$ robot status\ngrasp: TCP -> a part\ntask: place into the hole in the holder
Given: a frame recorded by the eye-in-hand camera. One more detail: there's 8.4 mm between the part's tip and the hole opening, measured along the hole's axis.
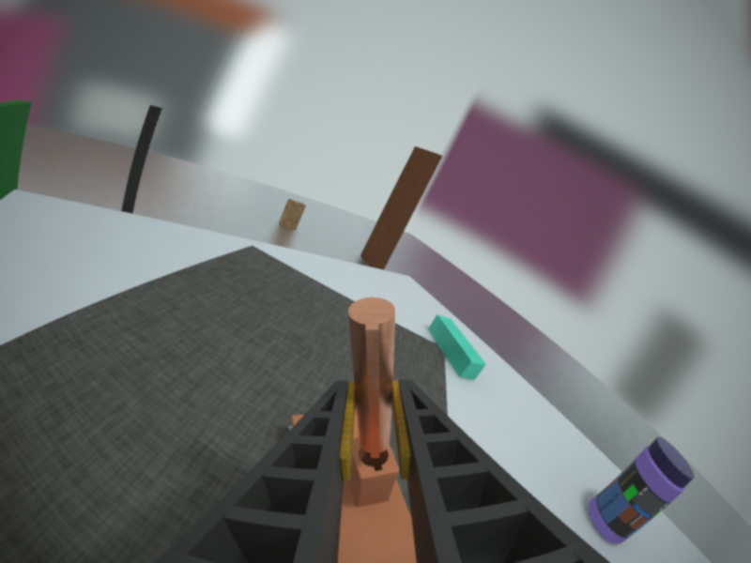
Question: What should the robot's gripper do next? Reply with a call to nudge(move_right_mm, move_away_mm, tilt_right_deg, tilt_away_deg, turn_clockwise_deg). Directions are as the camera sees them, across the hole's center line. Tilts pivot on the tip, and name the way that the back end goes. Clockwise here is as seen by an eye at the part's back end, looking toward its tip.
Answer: nudge(0.6, -1.6, 6, 5, -15)
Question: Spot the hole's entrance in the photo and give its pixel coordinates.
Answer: (373, 454)
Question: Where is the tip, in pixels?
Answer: (374, 440)
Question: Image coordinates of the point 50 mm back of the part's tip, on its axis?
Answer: (372, 352)
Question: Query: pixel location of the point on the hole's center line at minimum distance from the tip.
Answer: (375, 443)
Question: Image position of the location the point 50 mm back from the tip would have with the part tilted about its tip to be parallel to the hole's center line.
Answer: (391, 345)
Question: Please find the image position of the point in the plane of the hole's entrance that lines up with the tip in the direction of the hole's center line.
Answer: (372, 451)
